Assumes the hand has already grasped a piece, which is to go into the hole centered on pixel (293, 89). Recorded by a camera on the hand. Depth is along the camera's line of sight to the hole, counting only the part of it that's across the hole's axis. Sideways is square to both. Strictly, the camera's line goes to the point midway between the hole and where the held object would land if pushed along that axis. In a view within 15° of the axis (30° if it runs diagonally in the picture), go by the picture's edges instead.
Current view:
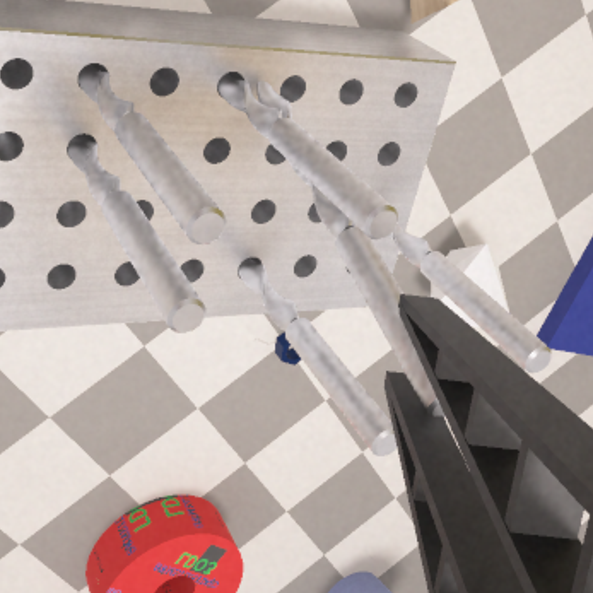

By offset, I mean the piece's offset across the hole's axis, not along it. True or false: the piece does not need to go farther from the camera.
False

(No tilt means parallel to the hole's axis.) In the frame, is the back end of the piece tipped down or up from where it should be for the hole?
down
